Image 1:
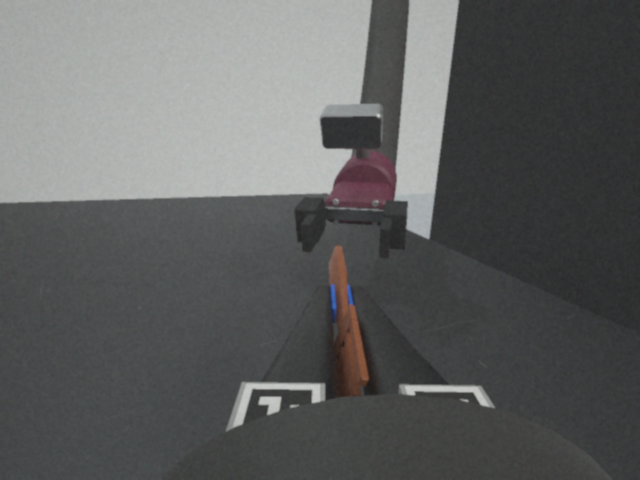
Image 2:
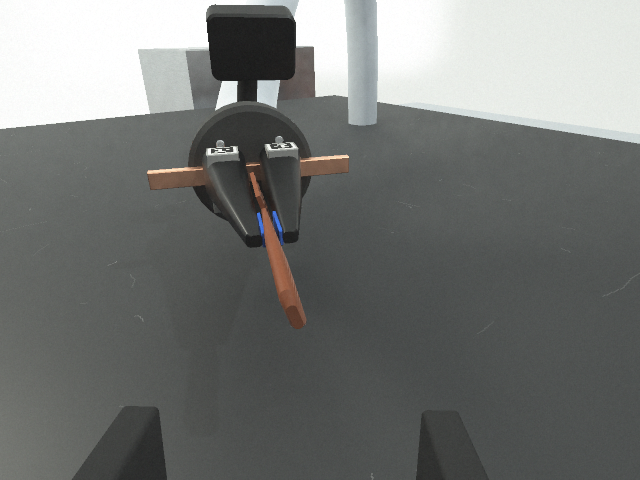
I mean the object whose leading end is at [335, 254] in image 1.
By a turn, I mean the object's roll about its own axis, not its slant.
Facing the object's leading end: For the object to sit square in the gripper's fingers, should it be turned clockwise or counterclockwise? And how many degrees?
Clockwise, 17 deg
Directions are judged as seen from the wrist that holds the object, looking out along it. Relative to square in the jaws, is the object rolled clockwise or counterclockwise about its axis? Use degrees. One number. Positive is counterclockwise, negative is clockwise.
-17
